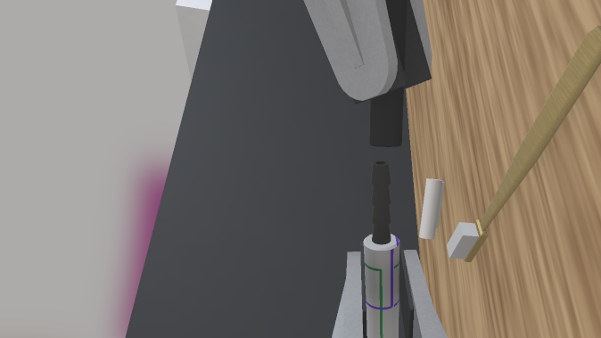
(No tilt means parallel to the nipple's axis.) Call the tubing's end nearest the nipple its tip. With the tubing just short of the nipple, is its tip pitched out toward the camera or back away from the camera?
Out toward the camera
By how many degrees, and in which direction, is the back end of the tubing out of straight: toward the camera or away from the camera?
10°, away from the camera
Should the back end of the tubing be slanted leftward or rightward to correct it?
It should be slanted leftward.
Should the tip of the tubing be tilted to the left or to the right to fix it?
The tip should be tilted to the right.
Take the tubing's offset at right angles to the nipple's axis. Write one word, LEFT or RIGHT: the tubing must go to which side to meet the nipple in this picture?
LEFT
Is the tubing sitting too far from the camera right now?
Yes
